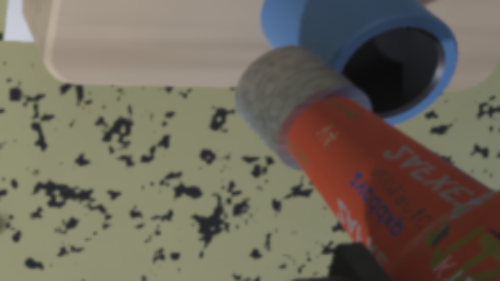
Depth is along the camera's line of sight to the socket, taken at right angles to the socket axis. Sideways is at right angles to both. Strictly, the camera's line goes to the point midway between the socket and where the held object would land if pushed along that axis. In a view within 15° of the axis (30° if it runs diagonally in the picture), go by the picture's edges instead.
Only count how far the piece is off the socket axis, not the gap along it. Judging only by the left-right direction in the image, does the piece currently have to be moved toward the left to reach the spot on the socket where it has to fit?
No
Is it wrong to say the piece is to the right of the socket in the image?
Yes
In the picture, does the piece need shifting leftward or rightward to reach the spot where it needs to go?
It needs shifting rightward.
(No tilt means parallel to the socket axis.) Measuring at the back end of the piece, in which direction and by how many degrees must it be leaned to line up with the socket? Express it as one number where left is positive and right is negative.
+4°
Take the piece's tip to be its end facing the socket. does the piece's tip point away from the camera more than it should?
no
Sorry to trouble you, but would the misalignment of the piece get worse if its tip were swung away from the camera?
No
